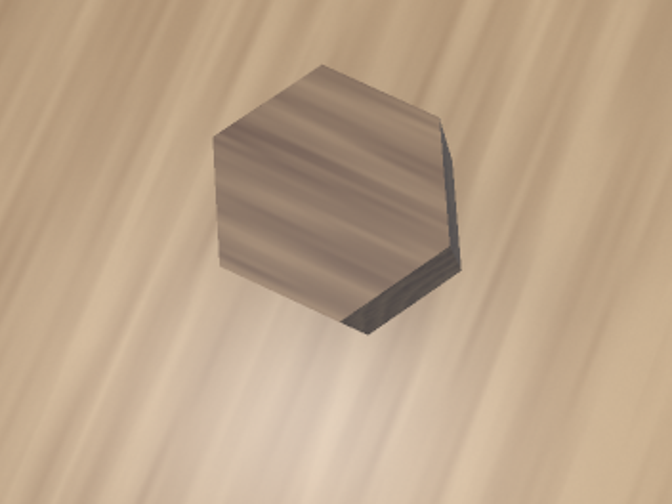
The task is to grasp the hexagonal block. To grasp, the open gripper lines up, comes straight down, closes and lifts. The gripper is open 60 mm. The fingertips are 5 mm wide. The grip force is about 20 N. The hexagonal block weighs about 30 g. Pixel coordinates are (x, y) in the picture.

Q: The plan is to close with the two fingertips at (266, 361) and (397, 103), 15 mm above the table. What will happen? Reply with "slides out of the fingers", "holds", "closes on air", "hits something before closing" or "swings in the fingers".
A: holds
